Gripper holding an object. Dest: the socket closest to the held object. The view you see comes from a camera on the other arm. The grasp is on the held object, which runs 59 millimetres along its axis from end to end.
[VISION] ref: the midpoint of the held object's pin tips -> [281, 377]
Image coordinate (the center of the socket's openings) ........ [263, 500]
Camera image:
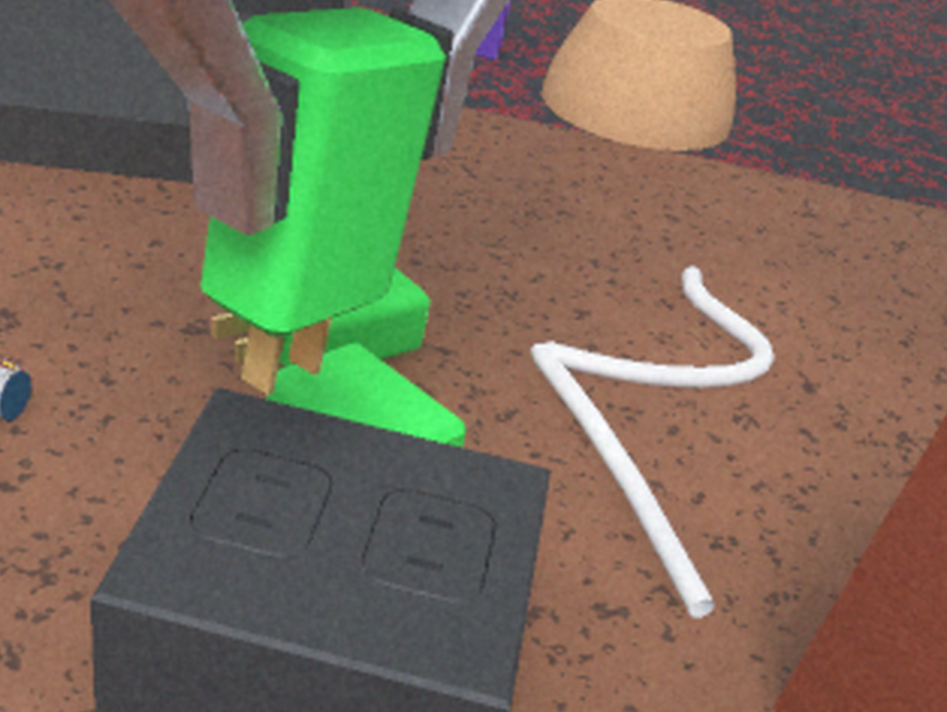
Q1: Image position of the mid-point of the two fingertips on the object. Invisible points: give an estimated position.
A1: [332, 175]
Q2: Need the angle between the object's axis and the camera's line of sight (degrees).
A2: 61
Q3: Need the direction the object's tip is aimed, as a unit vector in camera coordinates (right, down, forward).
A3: [-0.20, 0.77, 0.60]
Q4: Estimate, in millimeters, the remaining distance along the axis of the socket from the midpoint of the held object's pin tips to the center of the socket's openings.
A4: 29 mm
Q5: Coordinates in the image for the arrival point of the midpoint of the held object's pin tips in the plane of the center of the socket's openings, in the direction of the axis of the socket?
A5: [268, 502]
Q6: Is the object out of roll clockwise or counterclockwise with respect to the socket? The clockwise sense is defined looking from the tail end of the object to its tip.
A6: clockwise
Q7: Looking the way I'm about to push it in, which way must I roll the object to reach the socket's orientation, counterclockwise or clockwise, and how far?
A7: Counterclockwise, 26°.
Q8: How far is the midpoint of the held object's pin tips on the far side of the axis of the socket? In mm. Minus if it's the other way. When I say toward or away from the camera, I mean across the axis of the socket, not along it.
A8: 0
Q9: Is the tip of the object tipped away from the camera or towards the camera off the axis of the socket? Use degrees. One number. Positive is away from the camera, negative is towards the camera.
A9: -5
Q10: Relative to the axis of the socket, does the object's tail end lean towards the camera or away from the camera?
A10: away
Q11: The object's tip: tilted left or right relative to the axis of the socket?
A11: left
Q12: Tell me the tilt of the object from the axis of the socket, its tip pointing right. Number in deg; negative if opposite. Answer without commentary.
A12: -4
